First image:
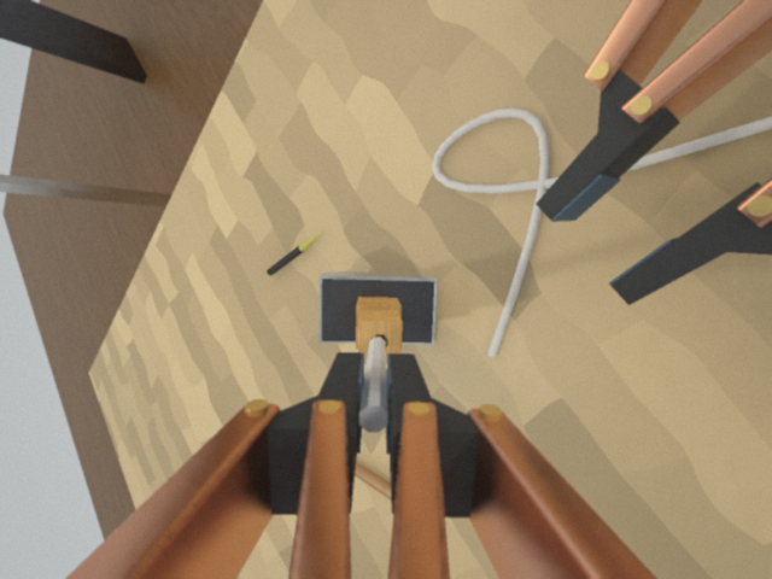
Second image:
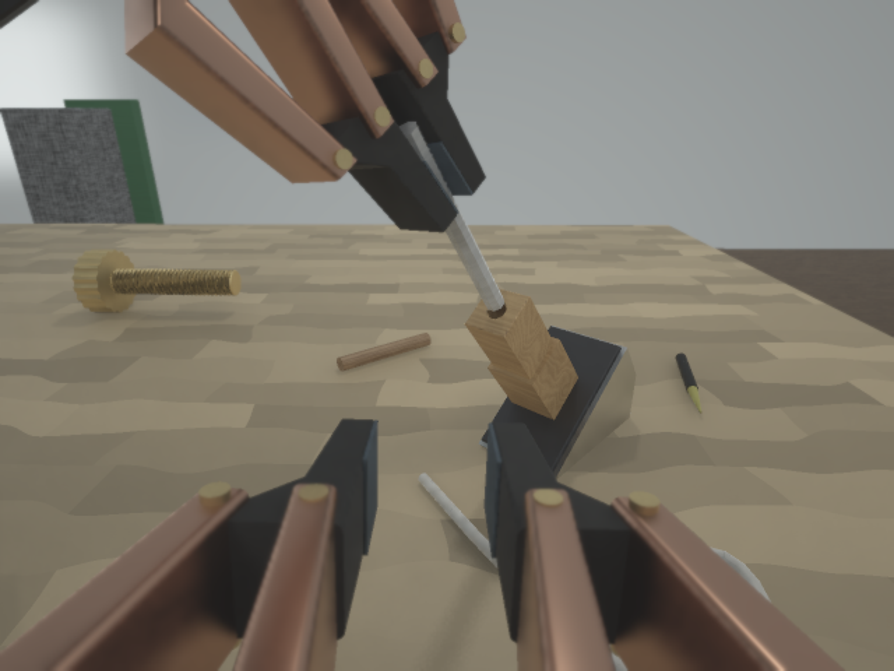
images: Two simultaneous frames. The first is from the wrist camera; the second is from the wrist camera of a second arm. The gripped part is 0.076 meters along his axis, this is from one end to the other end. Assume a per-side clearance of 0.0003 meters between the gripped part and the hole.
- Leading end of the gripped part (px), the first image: (377, 344)
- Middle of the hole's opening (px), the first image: (379, 343)
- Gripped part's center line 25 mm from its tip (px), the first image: (376, 360)
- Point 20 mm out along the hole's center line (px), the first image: (381, 356)
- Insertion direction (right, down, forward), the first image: [-0.04, -0.12, 0.99]
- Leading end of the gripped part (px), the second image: (495, 303)
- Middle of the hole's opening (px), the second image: (496, 310)
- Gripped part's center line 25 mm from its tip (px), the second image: (471, 257)
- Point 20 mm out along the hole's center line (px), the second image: (476, 276)
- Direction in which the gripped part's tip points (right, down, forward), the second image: [0.39, 0.57, 0.72]
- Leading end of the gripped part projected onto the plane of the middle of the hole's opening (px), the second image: (497, 307)
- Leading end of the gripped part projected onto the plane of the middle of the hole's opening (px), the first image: (377, 343)
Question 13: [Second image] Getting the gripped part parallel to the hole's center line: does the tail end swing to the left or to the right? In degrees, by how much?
2° left
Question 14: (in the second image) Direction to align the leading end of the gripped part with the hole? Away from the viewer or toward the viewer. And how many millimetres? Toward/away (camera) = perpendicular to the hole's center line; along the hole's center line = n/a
1 mm toward
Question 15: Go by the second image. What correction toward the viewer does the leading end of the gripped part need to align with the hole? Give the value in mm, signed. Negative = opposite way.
+1
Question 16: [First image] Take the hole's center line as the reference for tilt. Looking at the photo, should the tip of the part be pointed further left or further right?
It should be pointed further left.
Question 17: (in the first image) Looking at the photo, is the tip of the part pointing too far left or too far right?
It's pointing too far right.
